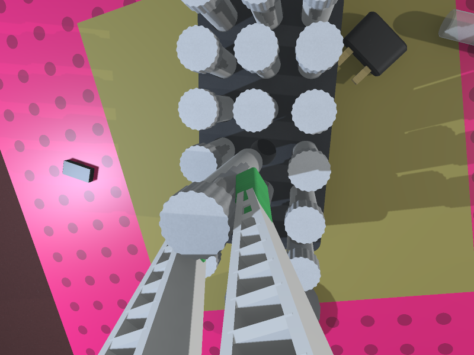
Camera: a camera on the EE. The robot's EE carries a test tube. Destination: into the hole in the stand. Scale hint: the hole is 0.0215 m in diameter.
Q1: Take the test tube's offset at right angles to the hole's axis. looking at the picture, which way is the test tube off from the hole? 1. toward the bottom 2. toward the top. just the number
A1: 1
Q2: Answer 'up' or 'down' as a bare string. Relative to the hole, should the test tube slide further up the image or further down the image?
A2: up
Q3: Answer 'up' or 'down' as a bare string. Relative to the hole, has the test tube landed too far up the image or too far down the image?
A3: down
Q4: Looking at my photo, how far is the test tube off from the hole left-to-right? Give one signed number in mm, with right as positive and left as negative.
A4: -6.3 mm
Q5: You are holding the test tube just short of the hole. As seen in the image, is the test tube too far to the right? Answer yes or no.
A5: No
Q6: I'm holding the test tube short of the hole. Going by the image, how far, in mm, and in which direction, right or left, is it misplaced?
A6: 6.3 mm, left
